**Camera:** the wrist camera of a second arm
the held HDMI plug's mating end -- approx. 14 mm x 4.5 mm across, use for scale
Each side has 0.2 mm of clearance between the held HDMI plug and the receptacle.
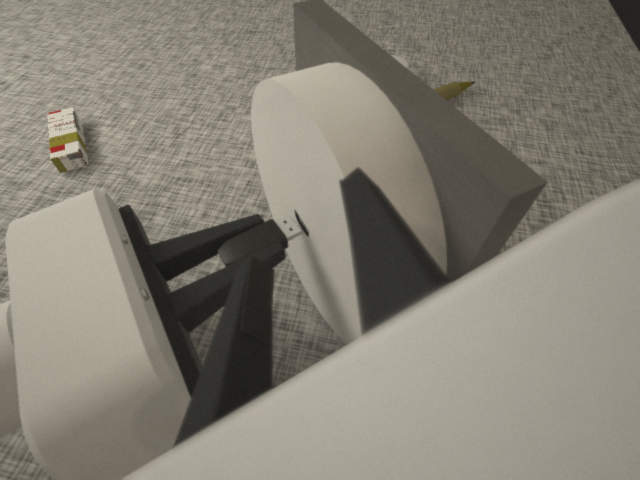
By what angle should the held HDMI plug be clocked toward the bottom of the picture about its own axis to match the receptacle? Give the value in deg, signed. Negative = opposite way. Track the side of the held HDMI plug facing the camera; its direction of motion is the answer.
+5
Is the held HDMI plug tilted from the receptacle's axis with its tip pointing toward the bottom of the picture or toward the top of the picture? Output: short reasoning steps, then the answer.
Tip at (295, 224)
30 mm back along its center line: (243, 251)
If it were straight, that would be at (241, 246)
The difference has a component of 5.5 px toward the bottom of the picture
At about 2.02 px/mm, that's 5.5 / 2.02 = 2.7 mm
Its rear end leans asin(2.7 / 30) = 5° that way, so its tip points toward the top of the picture
Answer: up
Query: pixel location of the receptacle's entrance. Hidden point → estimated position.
(301, 224)
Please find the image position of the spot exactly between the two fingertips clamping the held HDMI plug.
(272, 234)
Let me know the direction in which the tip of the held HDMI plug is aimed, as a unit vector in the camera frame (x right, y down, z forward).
[0.85, -0.44, 0.30]
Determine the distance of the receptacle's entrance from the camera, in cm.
19.5 cm
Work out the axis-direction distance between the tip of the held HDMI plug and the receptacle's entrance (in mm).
3.0 mm
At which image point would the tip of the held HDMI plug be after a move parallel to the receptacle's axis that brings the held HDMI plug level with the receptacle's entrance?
(300, 222)
